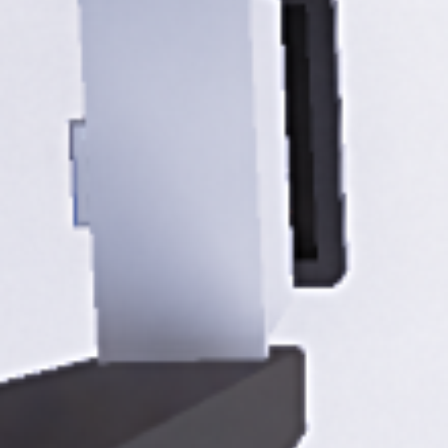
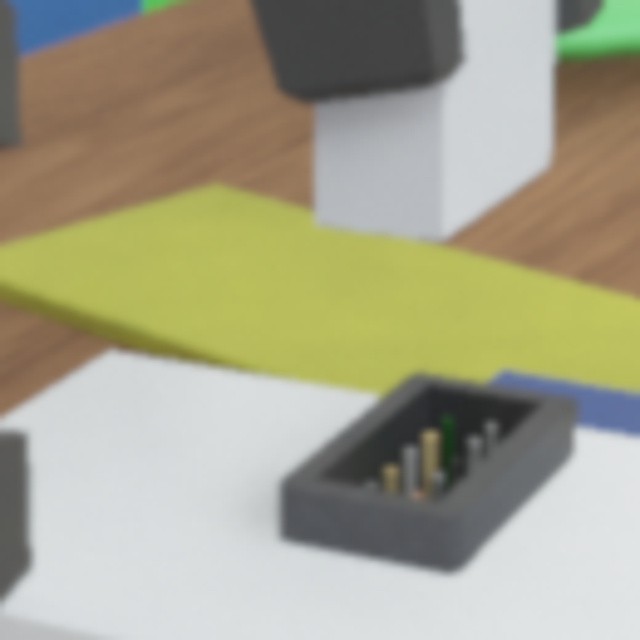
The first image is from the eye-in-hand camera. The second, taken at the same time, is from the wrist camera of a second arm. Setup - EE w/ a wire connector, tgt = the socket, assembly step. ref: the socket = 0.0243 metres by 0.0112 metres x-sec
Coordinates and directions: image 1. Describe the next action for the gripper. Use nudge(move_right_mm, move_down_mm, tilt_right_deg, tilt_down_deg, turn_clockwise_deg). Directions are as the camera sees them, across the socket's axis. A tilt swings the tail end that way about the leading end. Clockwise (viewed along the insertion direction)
nudge(-0.1, -0.1, 0, 0, 0)
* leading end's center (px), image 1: (219, 151)
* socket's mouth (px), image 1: (253, 135)
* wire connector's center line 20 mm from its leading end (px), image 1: (174, 169)
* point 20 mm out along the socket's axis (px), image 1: (221, 149)
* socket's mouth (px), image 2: (433, 439)
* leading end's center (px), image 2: (436, 195)
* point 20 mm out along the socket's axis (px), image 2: (435, 215)
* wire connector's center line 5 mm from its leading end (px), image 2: (437, 137)
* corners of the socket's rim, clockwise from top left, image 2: (313, 478), (428, 383), (544, 402), (439, 501)
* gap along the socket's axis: 22 mm
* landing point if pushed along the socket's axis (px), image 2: (434, 439)
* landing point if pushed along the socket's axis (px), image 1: (254, 136)
